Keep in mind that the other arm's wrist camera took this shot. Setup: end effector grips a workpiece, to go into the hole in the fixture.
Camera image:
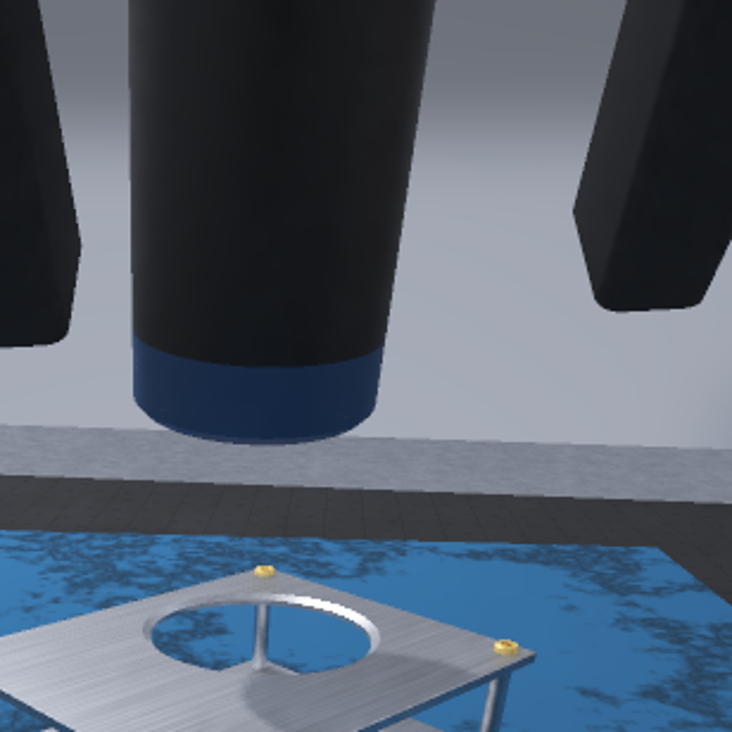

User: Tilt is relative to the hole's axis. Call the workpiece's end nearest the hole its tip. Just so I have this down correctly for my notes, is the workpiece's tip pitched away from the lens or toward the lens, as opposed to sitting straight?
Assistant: Away

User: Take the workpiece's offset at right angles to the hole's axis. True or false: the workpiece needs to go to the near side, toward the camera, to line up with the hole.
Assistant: False

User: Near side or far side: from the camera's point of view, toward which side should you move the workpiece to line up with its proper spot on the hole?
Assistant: Far side

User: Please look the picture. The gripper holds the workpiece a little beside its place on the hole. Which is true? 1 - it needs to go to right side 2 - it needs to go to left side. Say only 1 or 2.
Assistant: 1
